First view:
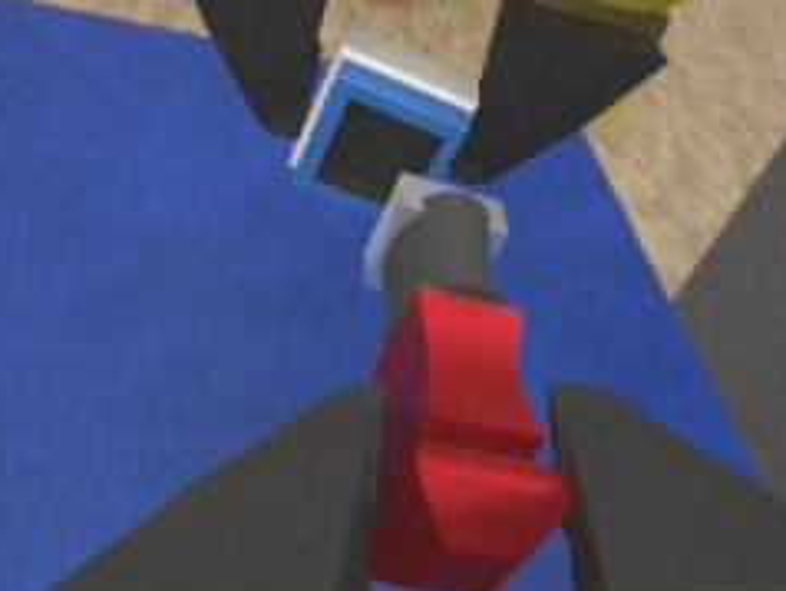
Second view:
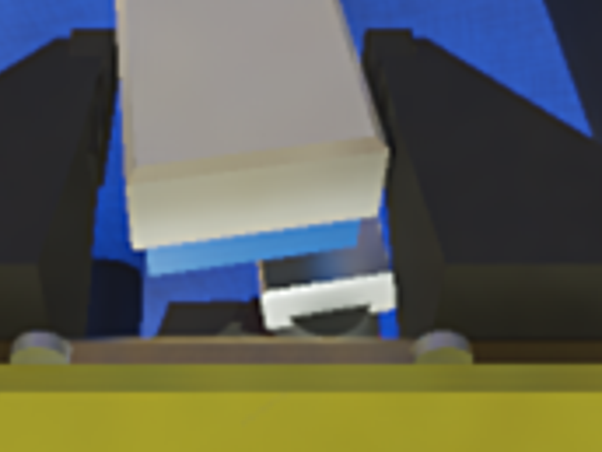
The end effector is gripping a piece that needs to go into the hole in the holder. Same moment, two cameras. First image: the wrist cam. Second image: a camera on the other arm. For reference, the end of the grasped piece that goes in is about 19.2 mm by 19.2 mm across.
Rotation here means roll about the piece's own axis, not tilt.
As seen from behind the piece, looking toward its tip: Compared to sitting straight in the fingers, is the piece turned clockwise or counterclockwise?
clockwise
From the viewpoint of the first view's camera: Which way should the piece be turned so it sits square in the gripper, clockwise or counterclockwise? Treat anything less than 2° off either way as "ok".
counterclockwise
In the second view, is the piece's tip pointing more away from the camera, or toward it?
toward
